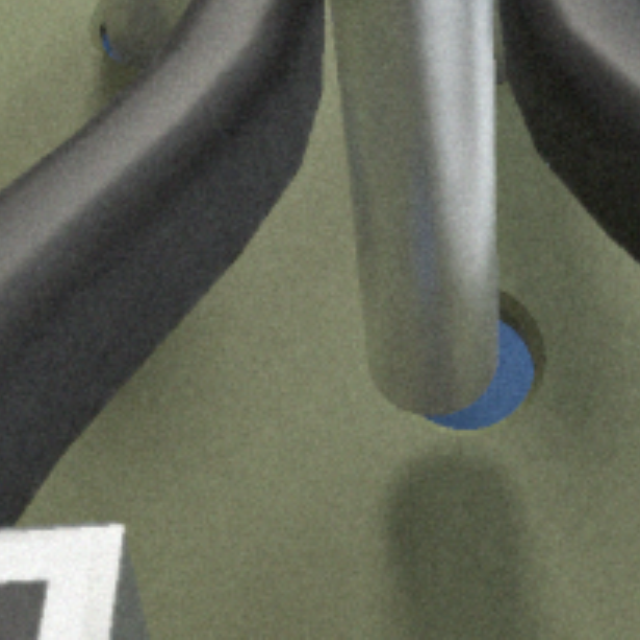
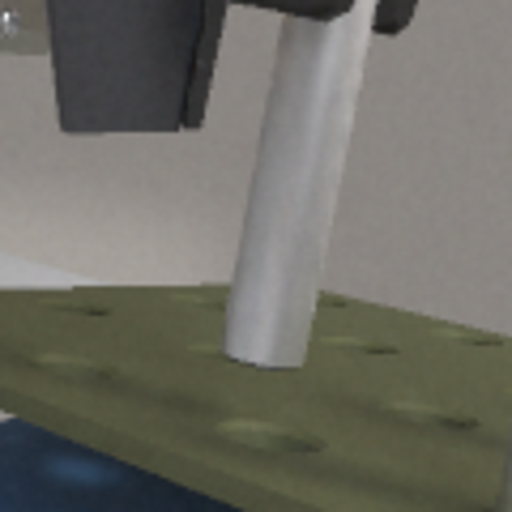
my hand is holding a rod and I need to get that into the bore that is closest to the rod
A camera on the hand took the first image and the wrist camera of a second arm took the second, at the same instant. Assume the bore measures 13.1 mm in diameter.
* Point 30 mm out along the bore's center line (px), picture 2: [307, 212]
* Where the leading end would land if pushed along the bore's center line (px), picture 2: [250, 423]
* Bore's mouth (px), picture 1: [464, 355]
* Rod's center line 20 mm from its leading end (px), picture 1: [424, 212]
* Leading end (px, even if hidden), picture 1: [432, 357]
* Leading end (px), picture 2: [260, 360]

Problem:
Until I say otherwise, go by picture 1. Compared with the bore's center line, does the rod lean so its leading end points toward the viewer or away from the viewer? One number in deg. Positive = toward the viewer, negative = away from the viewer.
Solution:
2

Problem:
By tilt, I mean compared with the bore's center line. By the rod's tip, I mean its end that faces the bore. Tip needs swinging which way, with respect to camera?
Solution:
Away from the camera.

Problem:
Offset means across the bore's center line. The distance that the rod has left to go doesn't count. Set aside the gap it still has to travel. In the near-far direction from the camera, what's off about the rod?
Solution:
It's too near the camera.

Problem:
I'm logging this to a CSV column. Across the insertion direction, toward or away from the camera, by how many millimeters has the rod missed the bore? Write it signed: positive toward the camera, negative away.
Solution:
5
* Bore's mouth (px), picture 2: [270, 436]
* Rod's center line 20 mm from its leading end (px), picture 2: [288, 216]
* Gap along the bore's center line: 9 mm
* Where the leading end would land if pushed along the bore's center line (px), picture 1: [436, 409]
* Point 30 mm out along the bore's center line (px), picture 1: [456, 157]

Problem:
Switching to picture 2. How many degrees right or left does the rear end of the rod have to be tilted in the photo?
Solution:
2° left.

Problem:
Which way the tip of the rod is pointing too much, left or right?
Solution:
It points too much to the left.
